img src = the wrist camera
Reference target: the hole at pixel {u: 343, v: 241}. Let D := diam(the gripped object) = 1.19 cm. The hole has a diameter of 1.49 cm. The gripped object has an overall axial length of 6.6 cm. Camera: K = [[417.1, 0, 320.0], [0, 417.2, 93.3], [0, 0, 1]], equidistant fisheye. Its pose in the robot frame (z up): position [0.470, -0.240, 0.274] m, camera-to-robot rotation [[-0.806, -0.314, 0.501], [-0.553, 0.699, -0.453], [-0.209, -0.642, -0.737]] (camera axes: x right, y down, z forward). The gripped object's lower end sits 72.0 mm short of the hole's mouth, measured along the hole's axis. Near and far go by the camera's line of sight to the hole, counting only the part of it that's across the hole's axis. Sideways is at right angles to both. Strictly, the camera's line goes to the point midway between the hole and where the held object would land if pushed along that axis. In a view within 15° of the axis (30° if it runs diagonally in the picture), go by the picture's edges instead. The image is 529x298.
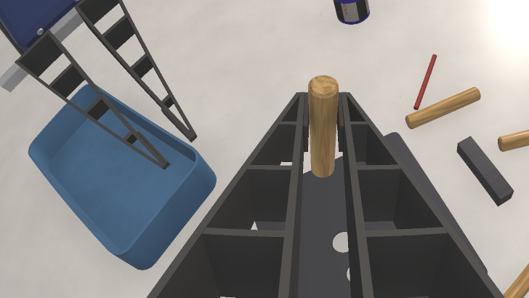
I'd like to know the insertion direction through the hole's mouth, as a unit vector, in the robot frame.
[0.00, 0.00, -1.00]

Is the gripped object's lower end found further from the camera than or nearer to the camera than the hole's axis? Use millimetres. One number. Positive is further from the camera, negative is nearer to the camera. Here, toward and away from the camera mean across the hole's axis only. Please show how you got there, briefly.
Tip at (322,168), hole at (343,241)
Gap along the axis ≈ 72.0 mm
Pushed straight in, it lands at (345,222)
Its miss has a component of 16.5 px further from the camera
Scale that way ≈ 1.39 px/mm
Offset = 16.5 / 1.39 = 11.9 mm
Answer: 11.9

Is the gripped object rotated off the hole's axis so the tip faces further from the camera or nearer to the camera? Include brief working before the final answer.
Tip at (322,168)
50 mm back along its center line: (323,109)
If it were straight, that would be at (298,108)
The difference has a component of 8.8 px nearer to the camera
At about 1.82 px/mm, that's 8.8 / 1.82 = 4.8 mm
Its top leans asin(4.8 / 50) = 6° that way, so its tip points further from the camera
Answer: Further

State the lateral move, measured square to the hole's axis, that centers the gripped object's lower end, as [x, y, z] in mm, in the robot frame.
[-6.3, 11.6, 0.0]

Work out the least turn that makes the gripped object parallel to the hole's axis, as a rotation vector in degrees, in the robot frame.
[-6, 11, 0]

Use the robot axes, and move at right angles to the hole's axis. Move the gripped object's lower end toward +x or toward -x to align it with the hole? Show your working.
Move to the right ≈ -5.8 mm, along [-0.58, -0.82, 0.00]
Move further from the camera ≈ -11.9 mm, along [0.82, -0.58, 0.00]
x: -5.8 × -0.58 + -11.9 × 0.82 = -6.4 mm
Answer: -x

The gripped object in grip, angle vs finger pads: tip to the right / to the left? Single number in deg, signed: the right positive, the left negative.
0

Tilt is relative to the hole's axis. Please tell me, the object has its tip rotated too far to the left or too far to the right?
Too far to the left.

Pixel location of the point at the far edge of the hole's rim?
(339,232)

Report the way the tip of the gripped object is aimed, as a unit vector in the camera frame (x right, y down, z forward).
[0.00, 0.64, 0.77]
